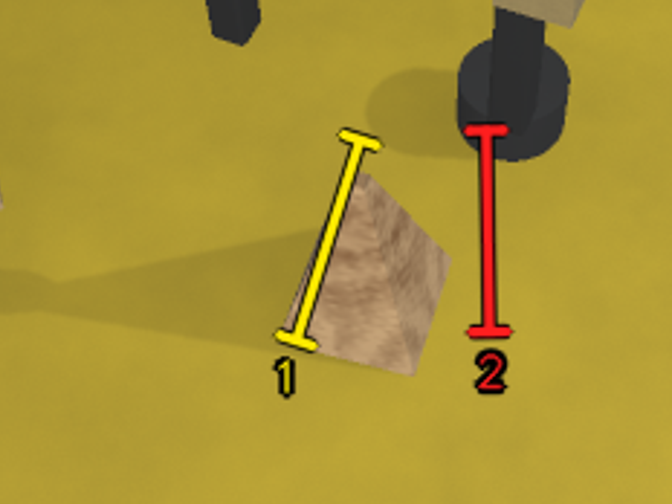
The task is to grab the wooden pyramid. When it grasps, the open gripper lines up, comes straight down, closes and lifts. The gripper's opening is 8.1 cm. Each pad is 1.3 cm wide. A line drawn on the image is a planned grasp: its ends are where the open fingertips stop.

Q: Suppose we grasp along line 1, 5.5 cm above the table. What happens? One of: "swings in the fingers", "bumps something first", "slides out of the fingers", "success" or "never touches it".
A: success
